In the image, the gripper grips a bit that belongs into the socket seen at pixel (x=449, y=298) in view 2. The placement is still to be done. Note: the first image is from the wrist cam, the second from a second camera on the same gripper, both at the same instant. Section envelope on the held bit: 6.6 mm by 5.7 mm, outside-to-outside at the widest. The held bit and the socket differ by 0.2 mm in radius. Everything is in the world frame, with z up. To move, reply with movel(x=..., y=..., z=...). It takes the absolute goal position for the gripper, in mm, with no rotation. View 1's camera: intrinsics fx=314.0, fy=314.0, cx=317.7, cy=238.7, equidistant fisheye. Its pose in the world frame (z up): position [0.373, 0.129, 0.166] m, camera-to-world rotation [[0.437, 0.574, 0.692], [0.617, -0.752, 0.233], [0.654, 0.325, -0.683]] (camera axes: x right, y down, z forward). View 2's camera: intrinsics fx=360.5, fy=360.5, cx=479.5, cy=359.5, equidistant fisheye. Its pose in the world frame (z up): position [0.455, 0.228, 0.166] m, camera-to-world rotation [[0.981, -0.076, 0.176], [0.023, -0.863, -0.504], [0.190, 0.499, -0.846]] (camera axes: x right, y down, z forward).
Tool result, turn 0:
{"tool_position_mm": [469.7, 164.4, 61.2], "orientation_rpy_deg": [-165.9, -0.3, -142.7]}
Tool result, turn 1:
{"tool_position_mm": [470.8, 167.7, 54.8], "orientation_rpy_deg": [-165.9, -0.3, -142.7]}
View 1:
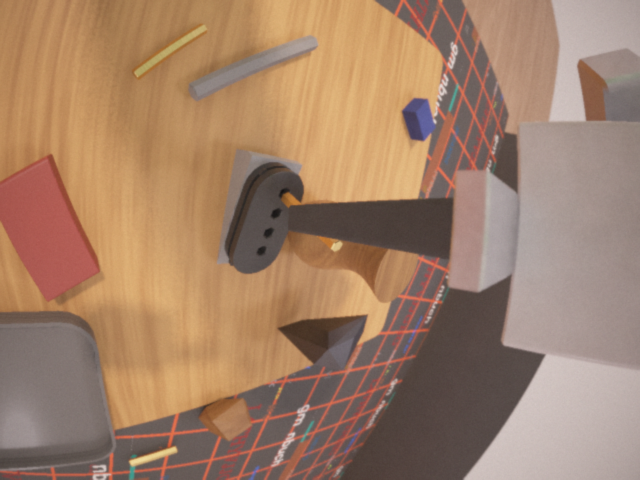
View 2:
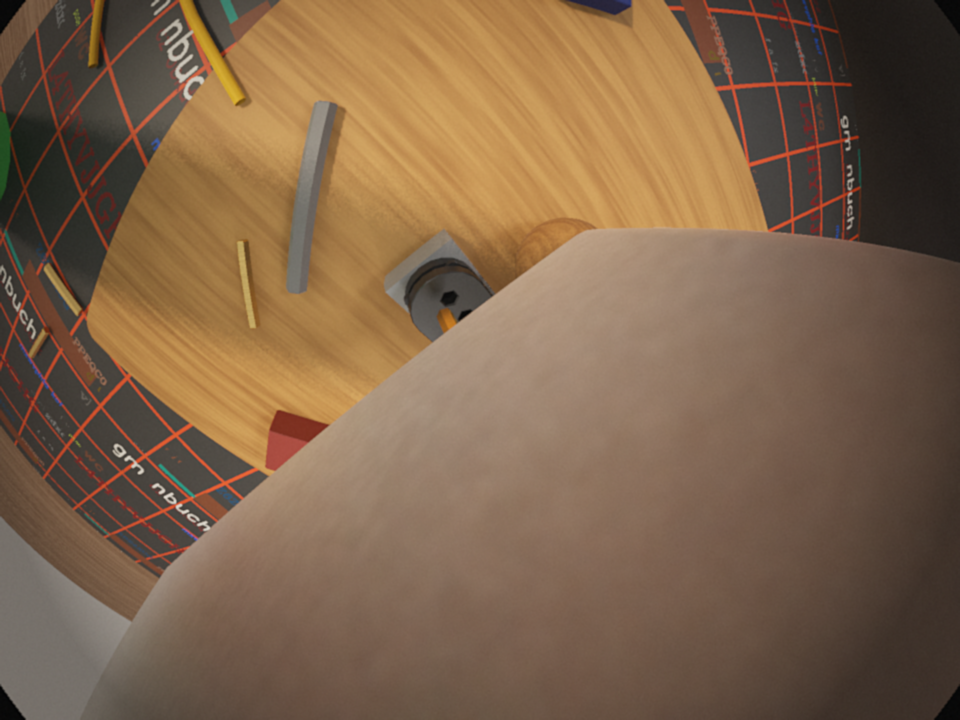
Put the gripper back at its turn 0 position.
movel(x=469.7, y=164.4, z=61.2)
